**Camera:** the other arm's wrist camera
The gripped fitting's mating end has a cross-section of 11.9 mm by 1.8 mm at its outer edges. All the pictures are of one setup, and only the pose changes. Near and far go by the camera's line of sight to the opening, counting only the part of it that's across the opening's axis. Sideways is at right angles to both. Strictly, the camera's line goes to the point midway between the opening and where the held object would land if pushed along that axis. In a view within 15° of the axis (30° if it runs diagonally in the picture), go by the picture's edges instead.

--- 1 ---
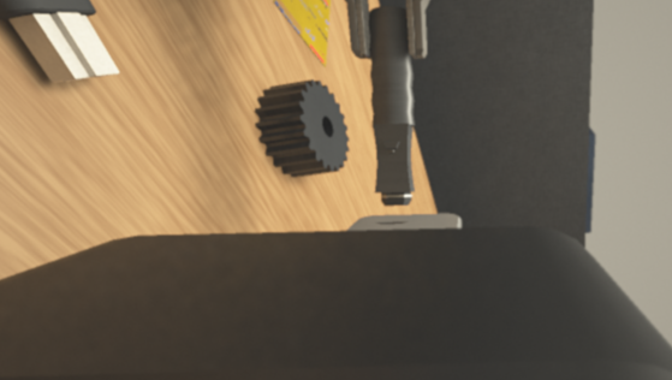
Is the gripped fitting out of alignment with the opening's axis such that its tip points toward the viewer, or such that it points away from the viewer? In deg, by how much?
Toward, 12°
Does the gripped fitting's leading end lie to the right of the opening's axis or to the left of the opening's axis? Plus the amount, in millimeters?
Right, 2.2 mm
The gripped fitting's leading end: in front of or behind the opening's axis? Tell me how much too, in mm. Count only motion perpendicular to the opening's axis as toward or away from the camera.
In front, 2.4 mm
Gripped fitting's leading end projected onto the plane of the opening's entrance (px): [397, 223]

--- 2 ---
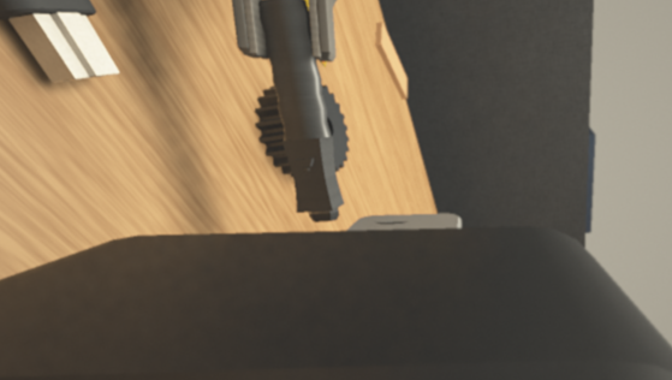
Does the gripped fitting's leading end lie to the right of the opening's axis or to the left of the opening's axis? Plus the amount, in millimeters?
Left, 24.6 mm
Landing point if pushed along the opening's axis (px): [324, 229]

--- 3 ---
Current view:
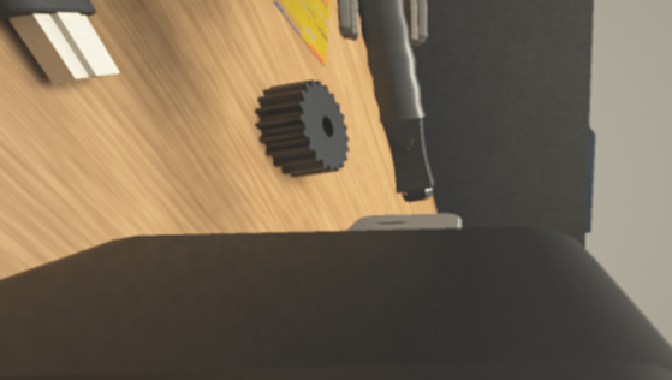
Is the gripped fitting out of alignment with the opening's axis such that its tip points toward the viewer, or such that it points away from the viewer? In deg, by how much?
0°
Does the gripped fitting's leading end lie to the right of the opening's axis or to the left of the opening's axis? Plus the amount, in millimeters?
Right, 10.8 mm
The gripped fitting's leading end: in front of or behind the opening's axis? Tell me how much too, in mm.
In front, 4.5 mm
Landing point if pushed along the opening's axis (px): [419, 223]

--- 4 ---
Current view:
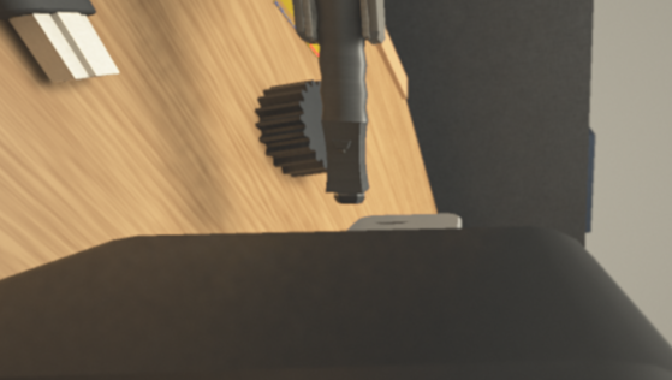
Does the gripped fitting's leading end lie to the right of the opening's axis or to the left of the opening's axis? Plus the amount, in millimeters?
Left, 15.3 mm
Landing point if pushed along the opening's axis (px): [351, 226]

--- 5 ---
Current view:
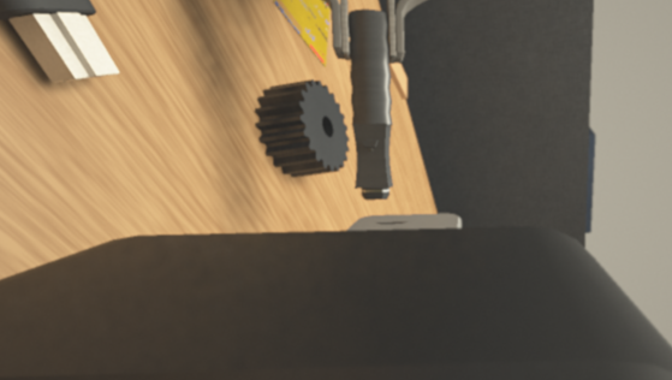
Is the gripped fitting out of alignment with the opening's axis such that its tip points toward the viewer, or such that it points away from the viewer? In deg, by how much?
Toward, 8°
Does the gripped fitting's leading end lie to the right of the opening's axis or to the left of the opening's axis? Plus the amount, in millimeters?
Left, 5.7 mm
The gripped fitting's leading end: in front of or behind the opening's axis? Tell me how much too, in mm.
Behind, 10.7 mm
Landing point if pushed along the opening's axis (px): [376, 216]

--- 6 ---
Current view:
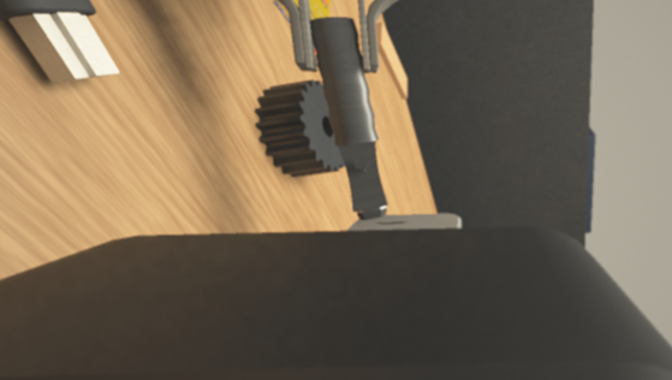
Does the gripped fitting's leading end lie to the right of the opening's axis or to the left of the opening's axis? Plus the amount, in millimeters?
Left, 7.0 mm
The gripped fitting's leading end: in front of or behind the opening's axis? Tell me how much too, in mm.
Behind, 6.4 mm
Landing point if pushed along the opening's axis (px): [373, 219]
